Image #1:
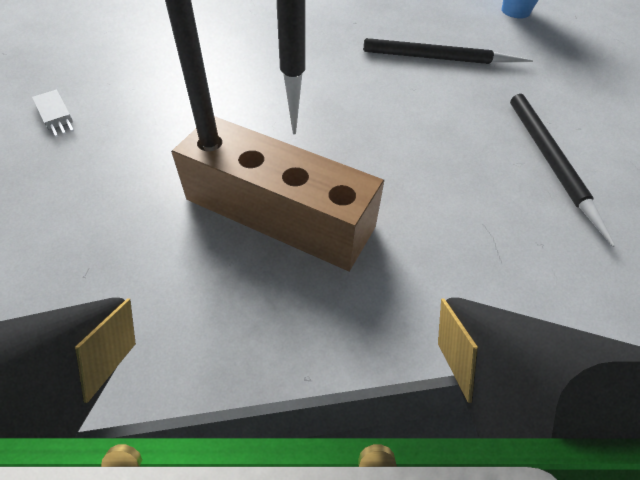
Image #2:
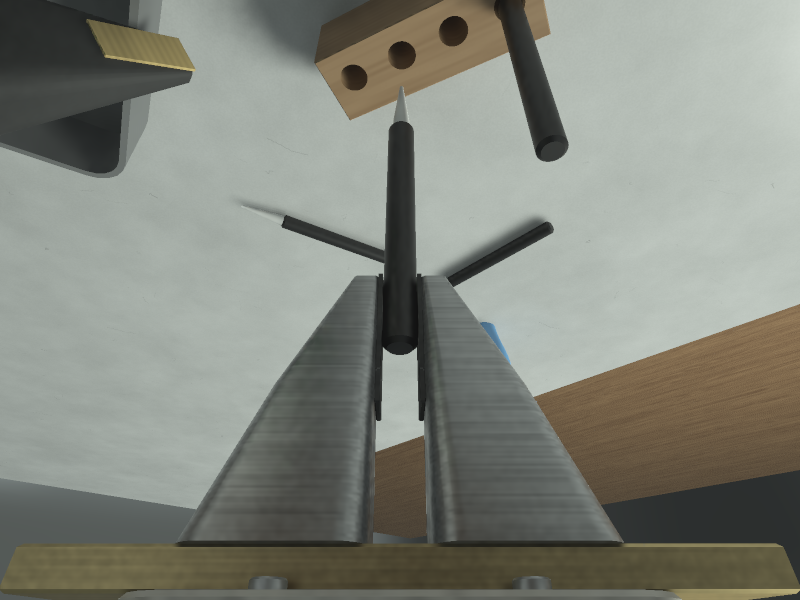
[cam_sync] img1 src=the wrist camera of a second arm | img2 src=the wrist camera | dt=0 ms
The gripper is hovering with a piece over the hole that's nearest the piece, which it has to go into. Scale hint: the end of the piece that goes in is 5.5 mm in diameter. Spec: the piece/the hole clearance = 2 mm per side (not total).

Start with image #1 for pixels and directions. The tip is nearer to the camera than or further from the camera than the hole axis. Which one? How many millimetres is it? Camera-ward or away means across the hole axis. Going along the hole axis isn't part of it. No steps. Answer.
nearer, 0.1 mm
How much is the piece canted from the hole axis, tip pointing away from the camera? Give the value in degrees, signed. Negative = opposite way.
0
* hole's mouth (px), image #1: x=295, y=176
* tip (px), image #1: x=294, y=133
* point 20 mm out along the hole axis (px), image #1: x=294, y=131
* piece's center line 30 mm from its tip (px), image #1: x=292, y=44
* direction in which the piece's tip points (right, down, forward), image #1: [-0.03, 0.60, 0.80]
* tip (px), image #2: x=401, y=87
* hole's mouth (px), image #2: x=401, y=55
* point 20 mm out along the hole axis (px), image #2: x=401, y=88
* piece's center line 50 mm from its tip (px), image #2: x=400, y=197
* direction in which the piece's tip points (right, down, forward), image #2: [0.01, -0.81, 0.58]
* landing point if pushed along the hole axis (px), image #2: x=401, y=55
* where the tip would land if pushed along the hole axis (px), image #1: x=295, y=176
